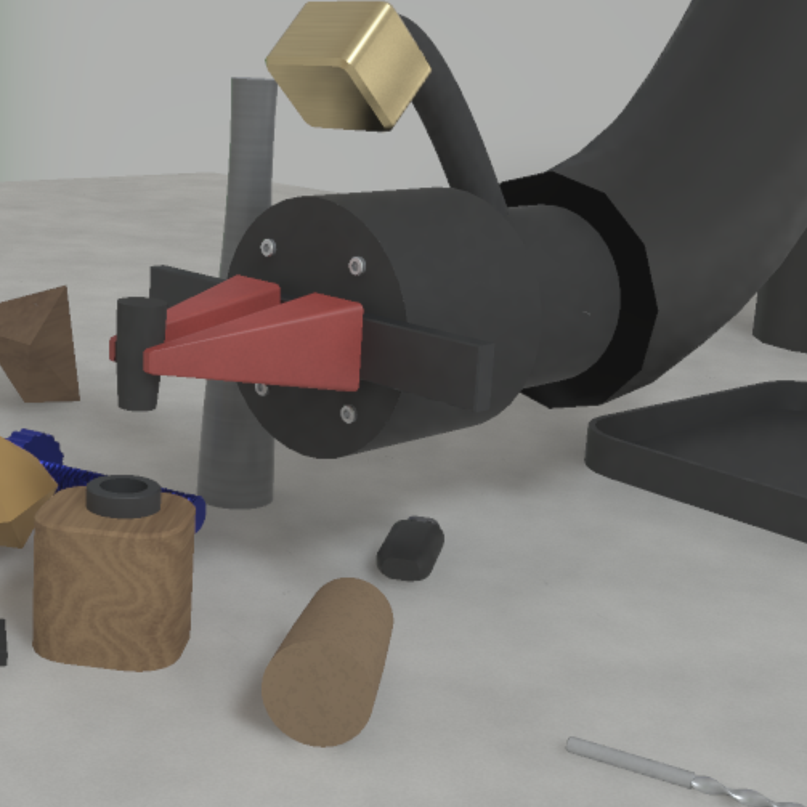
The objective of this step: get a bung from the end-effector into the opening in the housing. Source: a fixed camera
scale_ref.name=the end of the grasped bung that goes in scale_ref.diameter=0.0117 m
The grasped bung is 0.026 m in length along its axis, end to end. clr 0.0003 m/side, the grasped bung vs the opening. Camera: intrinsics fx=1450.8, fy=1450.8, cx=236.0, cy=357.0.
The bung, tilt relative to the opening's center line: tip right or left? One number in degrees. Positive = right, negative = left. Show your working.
Tip at (137, 406)
20 mm back along its center line: (141, 327)
If it were straight, that would be at (139, 327)
The difference has a component of 1.4 px right
At about 4.12 px/mm, that's 1.4 / 4.12 = 0.3 mm
Its rear end leans asin(0.3 / 20) = 1° that way, so its tip points left
So: -1
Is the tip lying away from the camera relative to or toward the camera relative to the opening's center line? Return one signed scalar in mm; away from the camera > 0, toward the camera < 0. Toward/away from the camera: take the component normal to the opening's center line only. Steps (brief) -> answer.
Tip at (137, 406), opening at (123, 485)
Gap along the axis ≈ 22.3 mm
Pushed straight in, it lands at (134, 492)
Its miss has a component of 6.6 px toward the camera
Scale that way ≈ 1.26 px/mm
Offset = 6.6 / 1.26 = 5.2 mm
So: -5.2
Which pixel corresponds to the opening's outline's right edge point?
(148, 486)
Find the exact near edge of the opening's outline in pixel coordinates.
(123, 493)
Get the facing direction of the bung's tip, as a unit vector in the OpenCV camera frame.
[-0.06, 0.97, 0.23]
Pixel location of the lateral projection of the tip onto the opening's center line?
(126, 400)
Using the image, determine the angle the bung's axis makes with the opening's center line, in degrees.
1°
